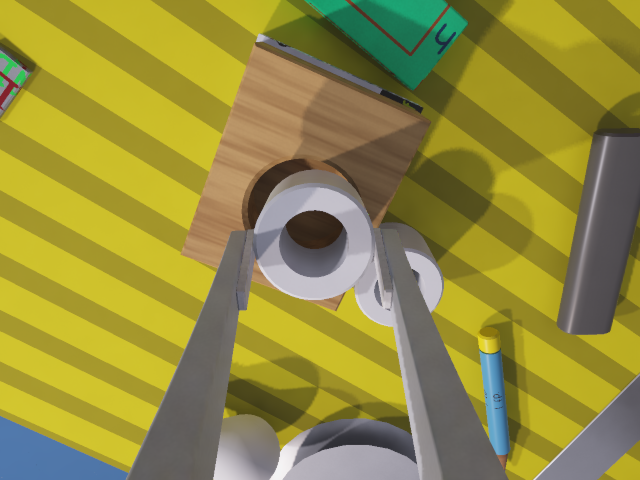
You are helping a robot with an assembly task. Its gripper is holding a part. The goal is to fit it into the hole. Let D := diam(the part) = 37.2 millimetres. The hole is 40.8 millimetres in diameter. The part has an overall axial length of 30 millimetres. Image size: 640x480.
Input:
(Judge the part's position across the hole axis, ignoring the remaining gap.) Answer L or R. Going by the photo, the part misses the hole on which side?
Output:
R

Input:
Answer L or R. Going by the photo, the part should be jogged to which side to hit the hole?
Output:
L

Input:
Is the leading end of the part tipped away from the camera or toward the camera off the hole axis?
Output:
away

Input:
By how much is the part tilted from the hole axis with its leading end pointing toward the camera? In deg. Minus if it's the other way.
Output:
-7

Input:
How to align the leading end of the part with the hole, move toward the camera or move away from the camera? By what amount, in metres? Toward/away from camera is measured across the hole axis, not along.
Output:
toward, 0.001 m

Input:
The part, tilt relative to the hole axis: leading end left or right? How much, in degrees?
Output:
right, 1°

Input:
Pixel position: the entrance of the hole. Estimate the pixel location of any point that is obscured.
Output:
(302, 214)

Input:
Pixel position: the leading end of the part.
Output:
(314, 221)

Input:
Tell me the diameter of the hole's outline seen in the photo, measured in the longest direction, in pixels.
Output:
111 px

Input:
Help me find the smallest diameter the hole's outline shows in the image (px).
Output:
104 px

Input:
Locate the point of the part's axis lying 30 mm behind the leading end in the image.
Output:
(314, 244)

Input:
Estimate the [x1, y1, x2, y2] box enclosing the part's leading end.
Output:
[263, 169, 365, 269]

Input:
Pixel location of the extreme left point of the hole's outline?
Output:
(247, 213)

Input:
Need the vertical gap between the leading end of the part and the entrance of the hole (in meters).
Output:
0.004 m

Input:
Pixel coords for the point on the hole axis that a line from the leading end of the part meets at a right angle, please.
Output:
(302, 217)

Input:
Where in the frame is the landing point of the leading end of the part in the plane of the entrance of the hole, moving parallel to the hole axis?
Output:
(314, 217)
